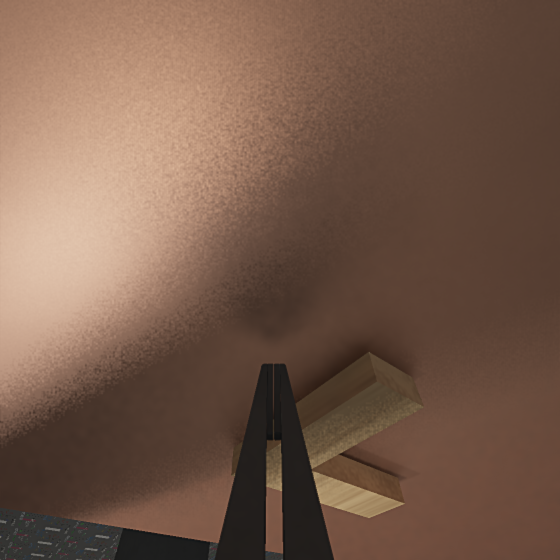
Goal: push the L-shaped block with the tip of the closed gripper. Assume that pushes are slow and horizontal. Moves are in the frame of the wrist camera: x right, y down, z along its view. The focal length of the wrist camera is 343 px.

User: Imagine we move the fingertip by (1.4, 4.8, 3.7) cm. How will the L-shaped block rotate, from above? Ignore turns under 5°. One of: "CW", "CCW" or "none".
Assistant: none
